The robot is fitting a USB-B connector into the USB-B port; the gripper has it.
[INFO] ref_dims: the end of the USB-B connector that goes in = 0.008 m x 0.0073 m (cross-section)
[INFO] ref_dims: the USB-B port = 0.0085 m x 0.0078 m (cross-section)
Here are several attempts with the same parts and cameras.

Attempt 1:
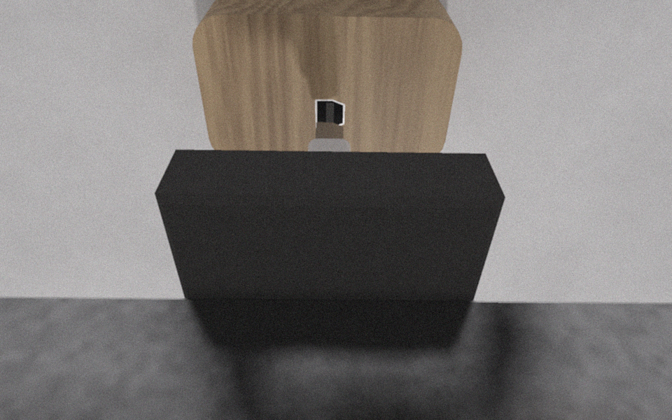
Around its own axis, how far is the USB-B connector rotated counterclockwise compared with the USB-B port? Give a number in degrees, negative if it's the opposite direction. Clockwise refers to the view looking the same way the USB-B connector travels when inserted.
0.0
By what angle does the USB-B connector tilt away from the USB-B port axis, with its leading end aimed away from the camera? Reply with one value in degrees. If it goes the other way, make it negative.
0.0
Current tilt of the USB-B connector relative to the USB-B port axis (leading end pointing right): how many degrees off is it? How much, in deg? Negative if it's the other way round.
0.0
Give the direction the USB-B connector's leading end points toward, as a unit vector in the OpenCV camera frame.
[0.00, -0.64, 0.77]

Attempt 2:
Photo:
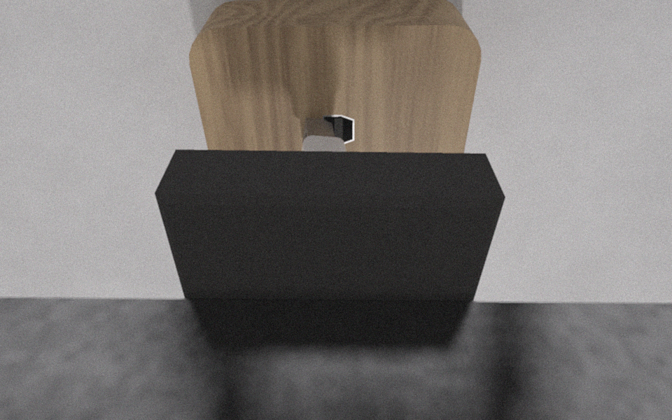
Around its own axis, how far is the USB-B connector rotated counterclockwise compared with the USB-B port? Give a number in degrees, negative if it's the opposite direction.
-10.0
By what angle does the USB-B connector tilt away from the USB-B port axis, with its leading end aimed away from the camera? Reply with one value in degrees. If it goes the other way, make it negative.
-2.2
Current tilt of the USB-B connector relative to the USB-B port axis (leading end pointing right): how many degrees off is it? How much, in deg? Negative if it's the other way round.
-6.4
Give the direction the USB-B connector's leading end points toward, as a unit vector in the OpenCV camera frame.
[-0.11, -0.66, 0.74]
